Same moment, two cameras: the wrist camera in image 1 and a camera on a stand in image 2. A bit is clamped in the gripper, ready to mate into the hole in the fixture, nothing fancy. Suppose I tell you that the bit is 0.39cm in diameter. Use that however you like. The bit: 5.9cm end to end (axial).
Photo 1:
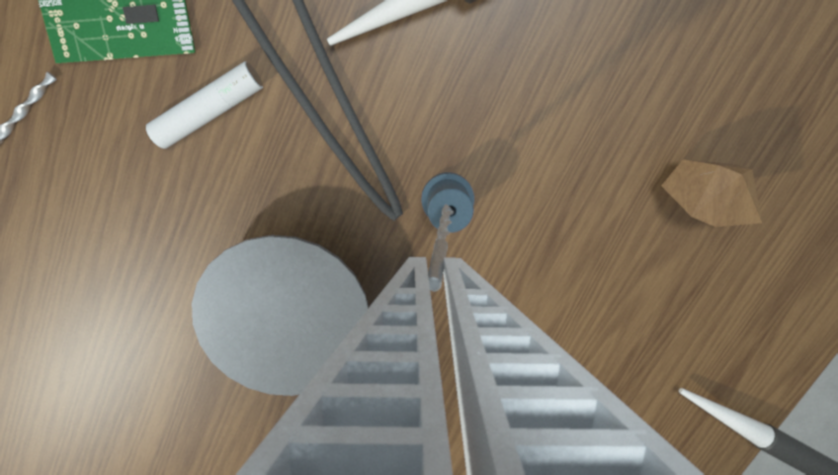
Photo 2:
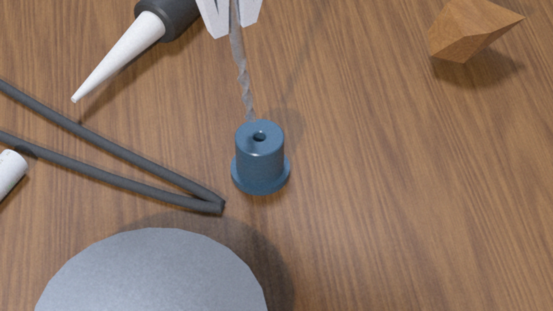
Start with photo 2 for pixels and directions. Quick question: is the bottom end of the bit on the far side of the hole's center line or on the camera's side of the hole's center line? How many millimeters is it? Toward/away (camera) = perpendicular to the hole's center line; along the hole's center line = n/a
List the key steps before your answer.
Photo 2: leading end at [250, 119], hole at [259, 136]
Photo 1: leading end at [448, 209], hole at [450, 211]
Let g be the gap along the axis, d the offset away from photo 2's camera, and s the offset to the right in photo 2
s ≈ -2.7 mm
In photo 2 it looks 5.6 mm out along the axis: 0.66 g + 0.75 d = 5.6
In photo 1 it looks -1.0 mm out along the axis: 0.29 g - 0.66 d + 0.69 s = -1.0
Solving: g = 6.7 mm, d = 1.6 mm
Answer: Far side, 1.6 mm

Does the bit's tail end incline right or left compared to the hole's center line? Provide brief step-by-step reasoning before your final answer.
Leading end at [250, 119]
50 mm back along its center line: [232, 17]
If it were straight, that would be at [247, 3]
The difference has a component of 15.2 px left
At about 3.45 px/mm, that's 15.2 / 3.45 = 4.4 mm
Its tail end leans asin(4.4 / 50) = 5° that way, so its leading end points right
Answer: Left

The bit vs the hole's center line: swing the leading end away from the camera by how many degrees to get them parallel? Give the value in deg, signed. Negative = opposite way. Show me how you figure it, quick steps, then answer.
Leading end at [250, 119]
50 mm back along its center line: [232, 17]
If it were straight, that would be at [247, 3]
The difference has a component of 11.9 px towards the camera
At about 2.29 px/mm, that's 11.9 / 2.29 = 5.2 mm
Its tail end leans asin(5.2 / 50) = 6° that way, so its leading end points away from the camera
Answer: -6

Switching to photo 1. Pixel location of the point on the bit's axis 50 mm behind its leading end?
[436, 269]

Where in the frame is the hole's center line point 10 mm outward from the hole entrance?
[453, 219]

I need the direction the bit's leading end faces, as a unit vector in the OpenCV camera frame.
[0.11, -0.37, 0.92]

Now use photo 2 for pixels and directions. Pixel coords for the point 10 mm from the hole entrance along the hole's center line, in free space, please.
[259, 116]

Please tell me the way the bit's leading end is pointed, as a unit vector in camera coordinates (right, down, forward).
[0.09, 0.56, 0.82]

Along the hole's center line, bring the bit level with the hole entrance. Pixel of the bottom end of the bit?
[251, 133]

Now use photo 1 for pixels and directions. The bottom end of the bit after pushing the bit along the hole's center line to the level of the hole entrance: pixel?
[446, 204]
